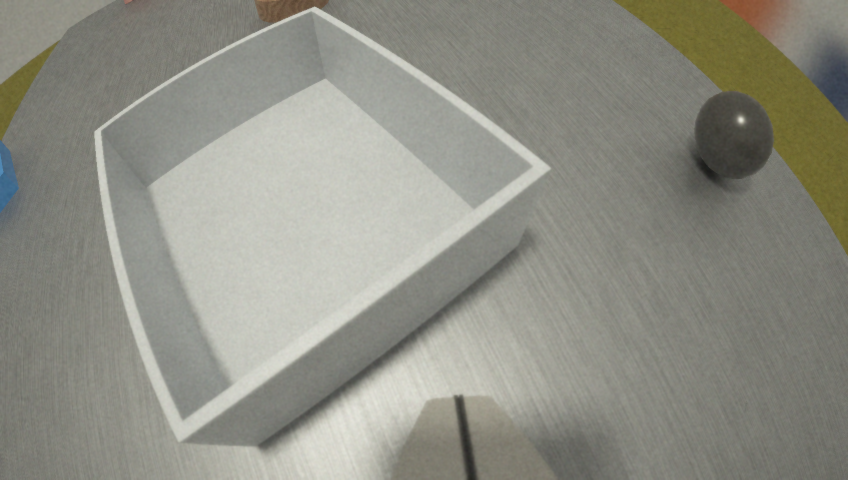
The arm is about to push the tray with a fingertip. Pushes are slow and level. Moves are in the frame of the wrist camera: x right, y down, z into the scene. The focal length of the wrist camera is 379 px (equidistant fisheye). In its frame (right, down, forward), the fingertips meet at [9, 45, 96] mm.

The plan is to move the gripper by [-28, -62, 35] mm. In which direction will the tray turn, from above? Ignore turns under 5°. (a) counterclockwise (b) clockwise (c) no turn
a

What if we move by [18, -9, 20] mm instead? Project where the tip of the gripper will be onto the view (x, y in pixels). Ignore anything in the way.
[508, 352]

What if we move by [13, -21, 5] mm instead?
[503, 329]

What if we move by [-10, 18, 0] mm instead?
[421, 460]
